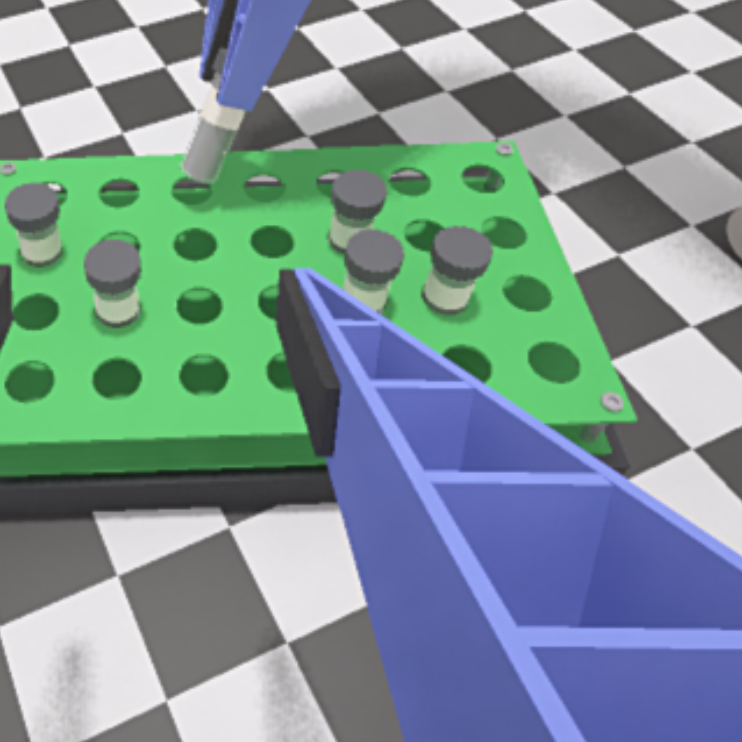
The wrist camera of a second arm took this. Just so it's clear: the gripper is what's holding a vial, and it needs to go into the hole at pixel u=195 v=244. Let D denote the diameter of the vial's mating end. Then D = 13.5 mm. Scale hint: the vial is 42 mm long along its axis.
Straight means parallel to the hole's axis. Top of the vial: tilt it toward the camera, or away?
Toward
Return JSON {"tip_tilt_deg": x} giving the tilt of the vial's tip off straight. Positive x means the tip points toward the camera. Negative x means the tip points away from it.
{"tip_tilt_deg": 23}
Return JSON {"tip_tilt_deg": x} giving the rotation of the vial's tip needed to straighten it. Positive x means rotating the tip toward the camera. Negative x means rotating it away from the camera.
{"tip_tilt_deg": -23}
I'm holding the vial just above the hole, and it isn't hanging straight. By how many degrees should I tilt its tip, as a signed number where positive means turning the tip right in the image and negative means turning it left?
21°
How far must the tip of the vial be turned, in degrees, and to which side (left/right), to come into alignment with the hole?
21 degrees, right
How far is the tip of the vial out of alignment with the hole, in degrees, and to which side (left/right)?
21 degrees, left
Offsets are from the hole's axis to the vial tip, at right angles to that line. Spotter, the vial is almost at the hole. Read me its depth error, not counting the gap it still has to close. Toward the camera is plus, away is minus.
-22 mm
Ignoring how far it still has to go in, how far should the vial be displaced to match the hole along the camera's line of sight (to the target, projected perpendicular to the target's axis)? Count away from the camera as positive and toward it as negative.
-22 mm
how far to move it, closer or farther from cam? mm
closer, 22 mm
